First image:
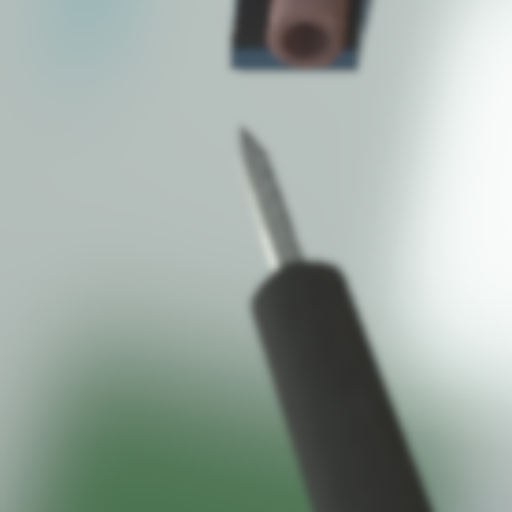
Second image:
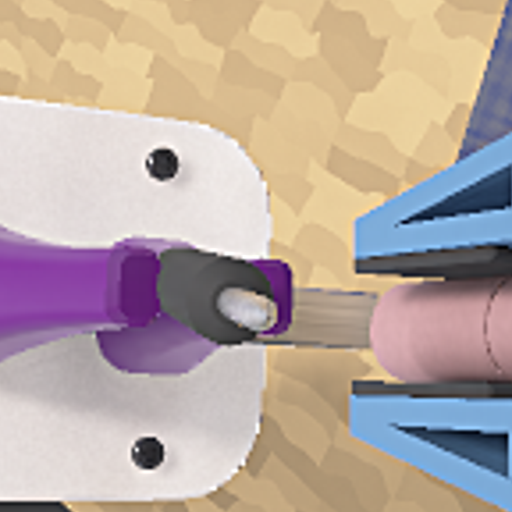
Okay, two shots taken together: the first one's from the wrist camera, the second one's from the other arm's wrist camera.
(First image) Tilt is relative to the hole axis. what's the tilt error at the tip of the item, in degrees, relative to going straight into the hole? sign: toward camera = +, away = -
+4°

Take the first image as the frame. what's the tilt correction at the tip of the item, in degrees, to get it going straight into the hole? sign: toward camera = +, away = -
-4°

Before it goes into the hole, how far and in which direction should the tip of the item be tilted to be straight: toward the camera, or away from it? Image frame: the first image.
4° away from the camera

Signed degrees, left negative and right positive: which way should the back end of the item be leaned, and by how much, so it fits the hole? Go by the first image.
-20°

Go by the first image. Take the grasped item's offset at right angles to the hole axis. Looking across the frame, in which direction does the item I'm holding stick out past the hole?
To the left.

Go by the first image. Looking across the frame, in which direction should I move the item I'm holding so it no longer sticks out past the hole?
To the right.

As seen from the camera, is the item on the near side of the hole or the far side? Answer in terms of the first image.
far
